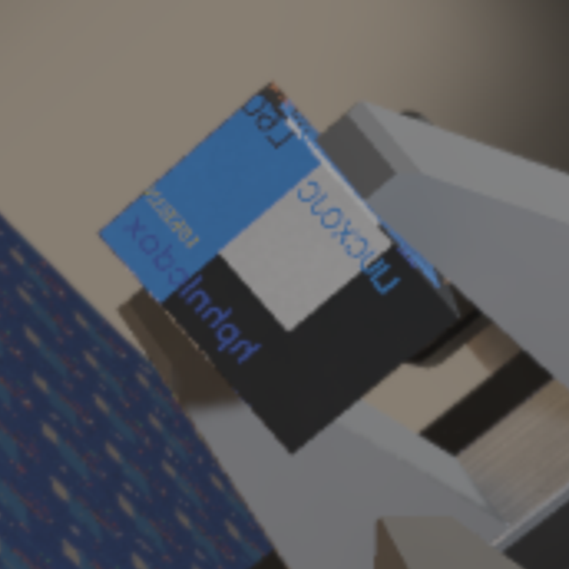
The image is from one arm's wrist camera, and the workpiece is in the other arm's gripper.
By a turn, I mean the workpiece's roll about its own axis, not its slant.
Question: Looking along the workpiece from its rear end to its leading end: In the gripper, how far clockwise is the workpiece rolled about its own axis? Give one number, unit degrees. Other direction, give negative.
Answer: 0

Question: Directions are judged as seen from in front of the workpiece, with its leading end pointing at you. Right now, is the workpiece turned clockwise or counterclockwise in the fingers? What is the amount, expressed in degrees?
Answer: 0 degrees
